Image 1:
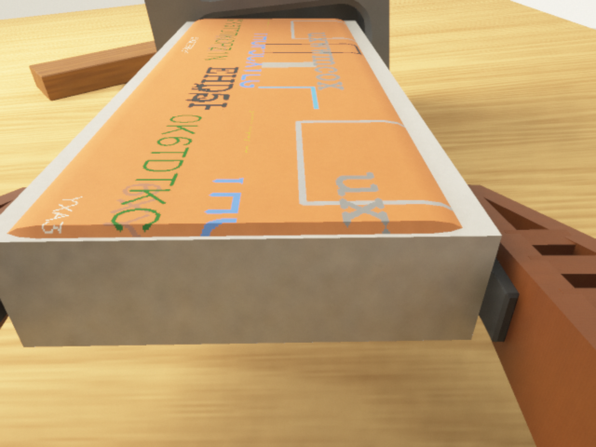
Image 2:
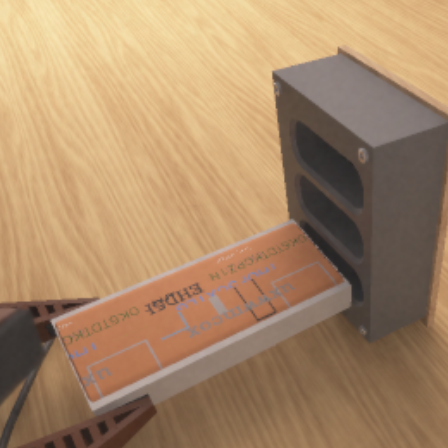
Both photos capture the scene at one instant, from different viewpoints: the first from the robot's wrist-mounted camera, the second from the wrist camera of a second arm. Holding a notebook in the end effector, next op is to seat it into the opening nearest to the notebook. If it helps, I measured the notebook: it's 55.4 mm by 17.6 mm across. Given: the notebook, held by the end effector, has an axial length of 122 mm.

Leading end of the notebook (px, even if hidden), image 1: (270, 46)
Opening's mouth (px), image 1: (280, 43)
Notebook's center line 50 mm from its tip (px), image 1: (264, 93)
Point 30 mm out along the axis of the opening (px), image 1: (278, 62)
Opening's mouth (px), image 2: (329, 262)
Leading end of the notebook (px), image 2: (320, 261)
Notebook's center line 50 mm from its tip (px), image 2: (230, 302)
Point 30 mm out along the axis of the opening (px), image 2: (276, 284)
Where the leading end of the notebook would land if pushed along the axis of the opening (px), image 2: (326, 258)
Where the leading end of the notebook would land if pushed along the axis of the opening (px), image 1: (271, 44)

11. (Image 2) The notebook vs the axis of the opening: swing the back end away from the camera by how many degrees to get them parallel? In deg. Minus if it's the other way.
-1

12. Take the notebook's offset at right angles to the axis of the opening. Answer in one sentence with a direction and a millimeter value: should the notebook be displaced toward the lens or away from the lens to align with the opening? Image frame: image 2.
It should be displaced 3 mm toward the lens.

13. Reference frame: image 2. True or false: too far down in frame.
False

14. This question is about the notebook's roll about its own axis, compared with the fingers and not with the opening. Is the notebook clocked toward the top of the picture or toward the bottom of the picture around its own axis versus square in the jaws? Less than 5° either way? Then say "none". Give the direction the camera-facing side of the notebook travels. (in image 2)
none

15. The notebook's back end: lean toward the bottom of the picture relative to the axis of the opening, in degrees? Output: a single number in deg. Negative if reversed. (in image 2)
2

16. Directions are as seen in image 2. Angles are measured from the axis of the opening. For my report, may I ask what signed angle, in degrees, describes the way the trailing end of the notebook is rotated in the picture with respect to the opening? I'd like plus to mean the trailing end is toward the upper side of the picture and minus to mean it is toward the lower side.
-2°

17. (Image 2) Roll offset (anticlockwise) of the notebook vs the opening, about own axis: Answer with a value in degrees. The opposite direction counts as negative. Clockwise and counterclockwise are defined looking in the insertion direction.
-6

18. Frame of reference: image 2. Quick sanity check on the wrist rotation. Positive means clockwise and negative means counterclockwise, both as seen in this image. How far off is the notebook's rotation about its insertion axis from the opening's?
6°

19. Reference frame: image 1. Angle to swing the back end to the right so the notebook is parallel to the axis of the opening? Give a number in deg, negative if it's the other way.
-1

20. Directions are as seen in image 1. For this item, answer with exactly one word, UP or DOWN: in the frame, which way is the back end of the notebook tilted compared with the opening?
DOWN

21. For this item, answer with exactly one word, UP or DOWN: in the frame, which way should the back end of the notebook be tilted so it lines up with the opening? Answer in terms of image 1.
UP
